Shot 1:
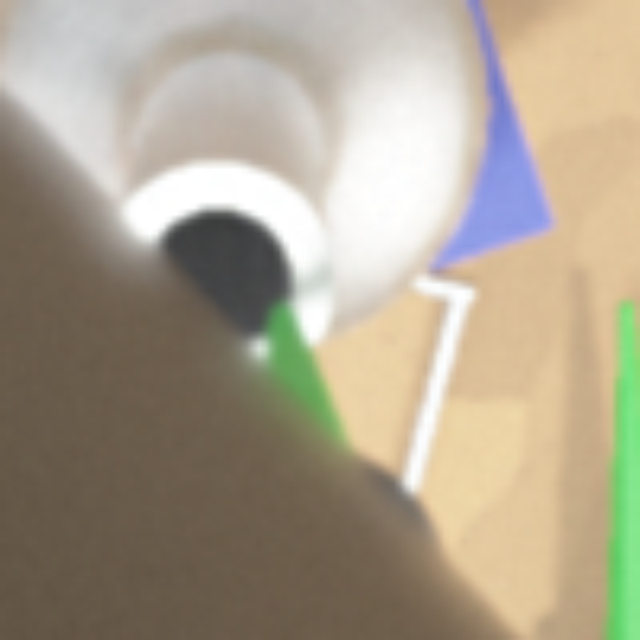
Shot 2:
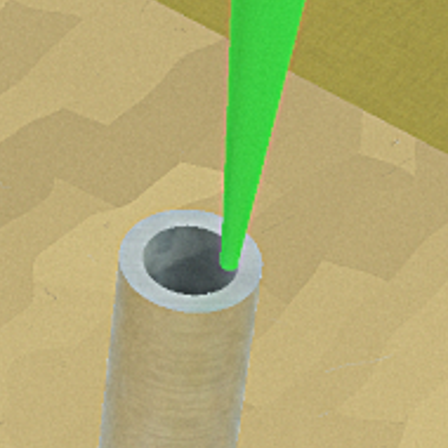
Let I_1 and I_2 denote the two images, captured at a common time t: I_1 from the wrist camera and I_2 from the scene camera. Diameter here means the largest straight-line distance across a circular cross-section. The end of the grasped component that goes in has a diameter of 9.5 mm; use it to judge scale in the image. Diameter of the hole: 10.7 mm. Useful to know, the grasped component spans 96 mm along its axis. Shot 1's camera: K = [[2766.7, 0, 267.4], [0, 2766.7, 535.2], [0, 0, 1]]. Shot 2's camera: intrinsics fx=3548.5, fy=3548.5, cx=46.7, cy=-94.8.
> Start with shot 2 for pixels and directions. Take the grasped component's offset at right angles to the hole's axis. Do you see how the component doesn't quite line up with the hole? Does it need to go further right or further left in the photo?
It needs to go further left.

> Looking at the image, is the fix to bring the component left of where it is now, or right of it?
The fix is to bring it left.

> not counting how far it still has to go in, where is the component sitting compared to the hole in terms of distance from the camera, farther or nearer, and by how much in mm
nearer, 3 mm

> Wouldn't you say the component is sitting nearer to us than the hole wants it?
Yes
